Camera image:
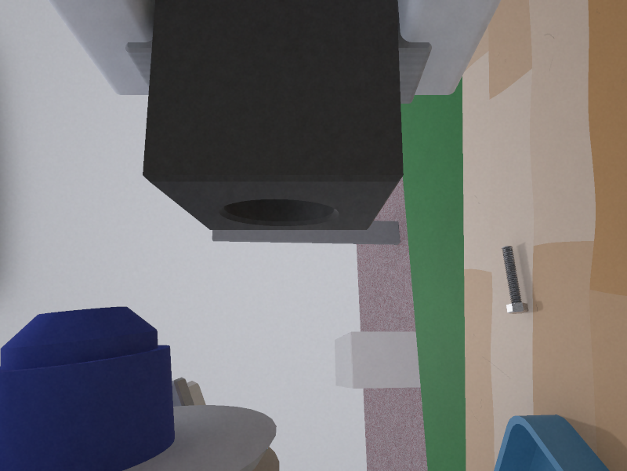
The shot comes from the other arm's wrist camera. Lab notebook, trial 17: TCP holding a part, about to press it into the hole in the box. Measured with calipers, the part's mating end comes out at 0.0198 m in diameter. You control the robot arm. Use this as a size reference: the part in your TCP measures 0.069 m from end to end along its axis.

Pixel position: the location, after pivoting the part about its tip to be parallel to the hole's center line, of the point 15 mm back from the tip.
(74, 419)
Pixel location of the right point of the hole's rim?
(331, 217)
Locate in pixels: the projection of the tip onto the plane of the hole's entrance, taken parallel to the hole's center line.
(94, 196)
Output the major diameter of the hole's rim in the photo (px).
110
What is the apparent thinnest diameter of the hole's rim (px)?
25
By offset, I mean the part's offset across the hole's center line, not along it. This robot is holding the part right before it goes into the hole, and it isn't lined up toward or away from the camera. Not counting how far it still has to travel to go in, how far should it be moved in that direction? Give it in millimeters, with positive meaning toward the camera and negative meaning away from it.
-4.8 mm
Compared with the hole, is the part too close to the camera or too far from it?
Too close
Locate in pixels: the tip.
(84, 310)
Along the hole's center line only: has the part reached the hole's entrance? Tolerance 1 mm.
No
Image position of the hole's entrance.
(279, 214)
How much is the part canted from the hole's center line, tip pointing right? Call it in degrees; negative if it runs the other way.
-6
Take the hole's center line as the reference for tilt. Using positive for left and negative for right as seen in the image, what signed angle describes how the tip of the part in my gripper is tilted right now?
6°
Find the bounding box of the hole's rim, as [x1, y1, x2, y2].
[223, 200, 334, 225]
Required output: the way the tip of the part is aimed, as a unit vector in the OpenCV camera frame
[-0.10, -0.98, 0.15]
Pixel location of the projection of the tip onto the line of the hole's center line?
(278, 310)
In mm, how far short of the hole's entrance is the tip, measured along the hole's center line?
17.3 mm
